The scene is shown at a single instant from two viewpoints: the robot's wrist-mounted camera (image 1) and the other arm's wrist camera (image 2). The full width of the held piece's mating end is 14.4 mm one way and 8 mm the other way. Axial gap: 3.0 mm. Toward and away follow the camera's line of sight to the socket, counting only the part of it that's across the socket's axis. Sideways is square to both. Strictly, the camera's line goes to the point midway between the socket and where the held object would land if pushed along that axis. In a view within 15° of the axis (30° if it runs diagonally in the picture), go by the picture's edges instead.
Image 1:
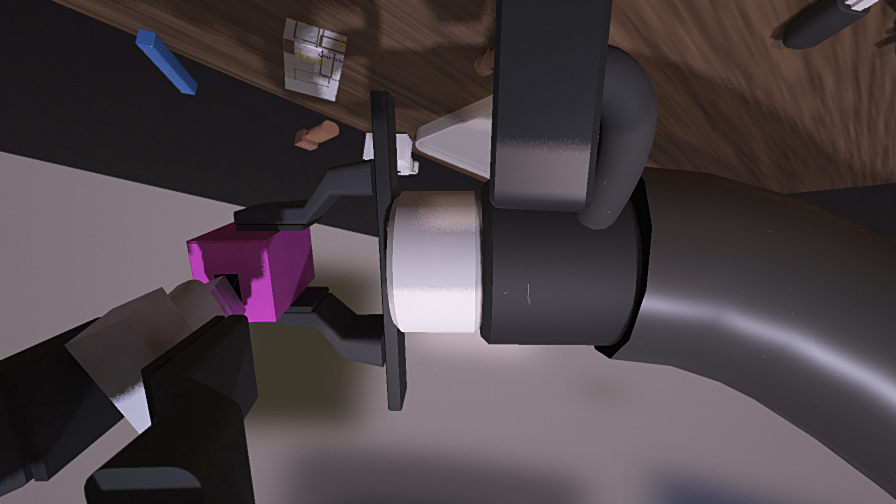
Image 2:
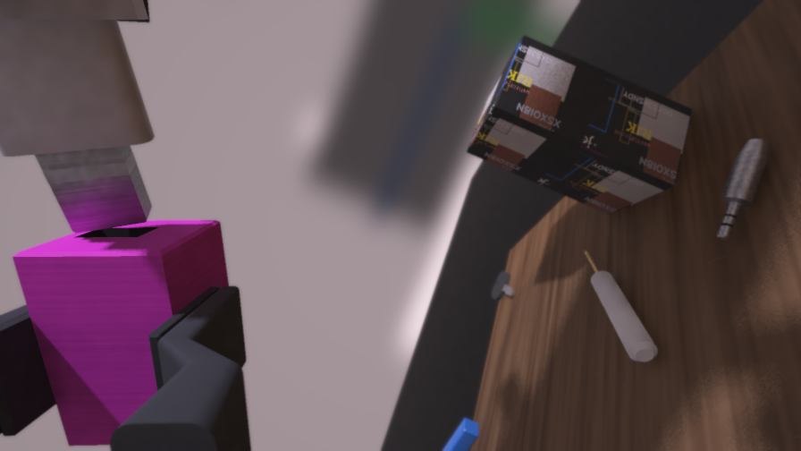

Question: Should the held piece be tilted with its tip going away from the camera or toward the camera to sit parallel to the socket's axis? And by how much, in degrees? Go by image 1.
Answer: 11 deg toward
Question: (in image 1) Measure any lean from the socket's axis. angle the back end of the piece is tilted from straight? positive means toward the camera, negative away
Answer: +11°
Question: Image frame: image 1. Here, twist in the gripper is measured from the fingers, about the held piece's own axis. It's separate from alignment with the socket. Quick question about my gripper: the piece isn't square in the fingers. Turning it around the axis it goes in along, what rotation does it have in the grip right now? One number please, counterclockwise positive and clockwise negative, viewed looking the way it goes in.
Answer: 21°
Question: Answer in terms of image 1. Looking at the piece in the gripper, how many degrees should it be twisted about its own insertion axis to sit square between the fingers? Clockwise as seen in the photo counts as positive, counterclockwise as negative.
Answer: 21°
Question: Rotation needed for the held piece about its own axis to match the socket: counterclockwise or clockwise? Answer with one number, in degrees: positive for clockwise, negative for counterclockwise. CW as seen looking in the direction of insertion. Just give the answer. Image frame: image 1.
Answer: 21
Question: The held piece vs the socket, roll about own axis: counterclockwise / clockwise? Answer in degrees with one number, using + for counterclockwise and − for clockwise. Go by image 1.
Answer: 21
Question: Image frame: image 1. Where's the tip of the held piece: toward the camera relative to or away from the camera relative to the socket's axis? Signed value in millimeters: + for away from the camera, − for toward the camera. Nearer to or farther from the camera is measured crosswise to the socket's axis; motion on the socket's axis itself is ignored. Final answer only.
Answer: 0.0
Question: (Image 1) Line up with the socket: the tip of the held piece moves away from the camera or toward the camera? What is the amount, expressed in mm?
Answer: 0.0 mm
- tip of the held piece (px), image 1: x=224, y=297
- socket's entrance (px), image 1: x=229, y=293
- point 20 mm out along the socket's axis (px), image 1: x=196, y=317
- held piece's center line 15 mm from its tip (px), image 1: x=212, y=314
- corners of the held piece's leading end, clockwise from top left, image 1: x=202, y=285, x=224, y=275, x=245, y=308, x=224, y=318
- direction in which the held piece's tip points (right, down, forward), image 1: [-0.26, -0.25, 0.93]
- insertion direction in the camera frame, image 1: [-0.03, -0.26, 0.96]
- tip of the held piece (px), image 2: x=115, y=220
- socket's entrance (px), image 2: x=118, y=232
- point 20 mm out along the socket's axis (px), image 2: x=100, y=148
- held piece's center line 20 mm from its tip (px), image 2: x=81, y=138
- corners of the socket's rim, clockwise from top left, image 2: x=73, y=237, x=100, y=227, x=159, y=227, x=137, y=237
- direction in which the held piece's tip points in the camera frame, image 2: [-0.01, 0.87, 0.49]
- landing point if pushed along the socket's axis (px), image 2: x=118, y=232
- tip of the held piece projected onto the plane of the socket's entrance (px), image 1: x=228, y=294
